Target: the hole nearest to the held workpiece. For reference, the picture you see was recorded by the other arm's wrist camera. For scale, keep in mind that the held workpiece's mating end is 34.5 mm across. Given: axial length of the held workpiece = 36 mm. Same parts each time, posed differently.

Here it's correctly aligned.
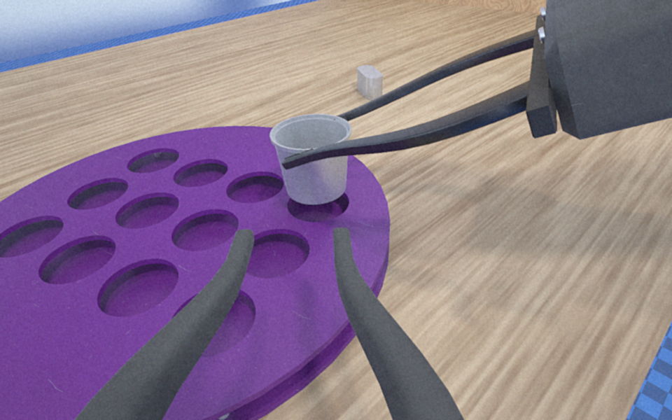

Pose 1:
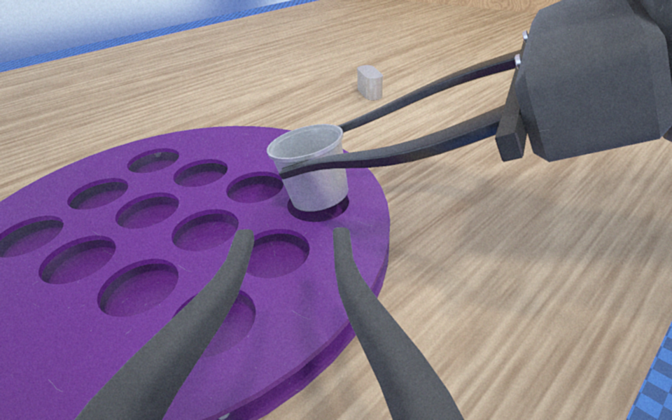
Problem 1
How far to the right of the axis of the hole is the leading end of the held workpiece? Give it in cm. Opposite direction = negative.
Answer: 0.17

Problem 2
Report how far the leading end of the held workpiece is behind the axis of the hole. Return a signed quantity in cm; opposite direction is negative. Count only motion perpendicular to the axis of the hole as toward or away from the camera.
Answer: 0.31
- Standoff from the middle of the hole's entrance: 0.36 cm

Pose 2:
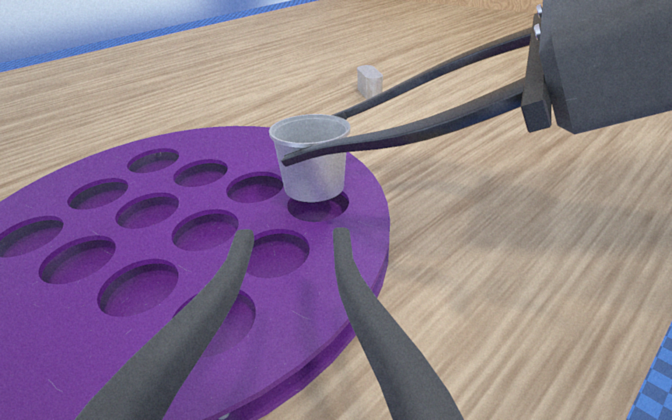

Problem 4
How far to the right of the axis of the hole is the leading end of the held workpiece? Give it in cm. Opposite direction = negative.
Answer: -0.12

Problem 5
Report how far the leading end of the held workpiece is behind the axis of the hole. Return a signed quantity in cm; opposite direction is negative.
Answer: 0.01
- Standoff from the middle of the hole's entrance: 1.18 cm

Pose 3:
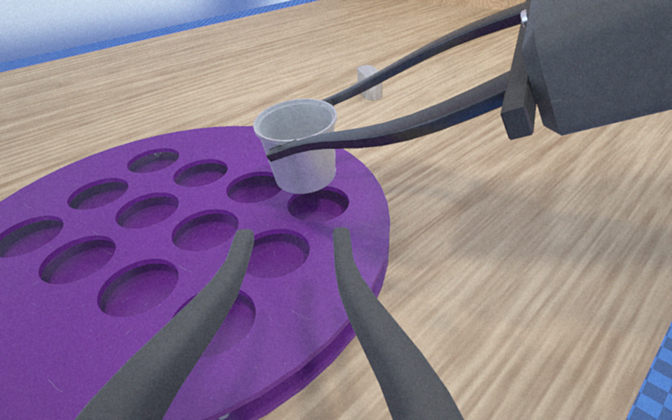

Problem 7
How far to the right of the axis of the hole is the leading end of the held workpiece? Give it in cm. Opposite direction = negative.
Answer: -0.55

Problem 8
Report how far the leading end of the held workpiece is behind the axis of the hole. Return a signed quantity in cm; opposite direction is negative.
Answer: 0.17
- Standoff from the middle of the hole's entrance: 1.96 cm
